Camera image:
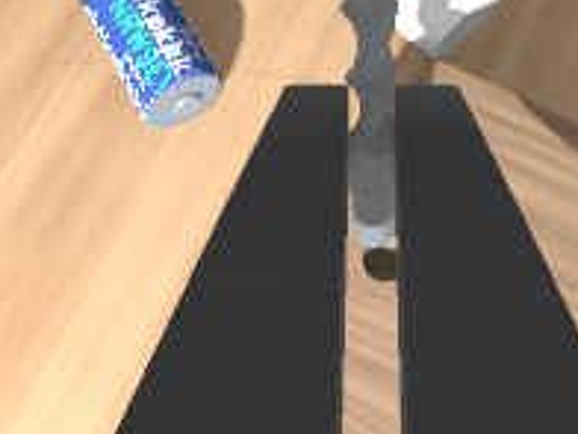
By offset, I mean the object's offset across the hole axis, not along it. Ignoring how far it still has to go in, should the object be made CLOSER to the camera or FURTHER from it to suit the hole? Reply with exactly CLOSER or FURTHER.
FURTHER

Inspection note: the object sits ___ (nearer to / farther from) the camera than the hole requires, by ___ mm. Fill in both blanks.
Nearer to, 2.4 mm

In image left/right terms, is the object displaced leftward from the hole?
Yes

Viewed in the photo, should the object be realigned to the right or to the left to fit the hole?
Right
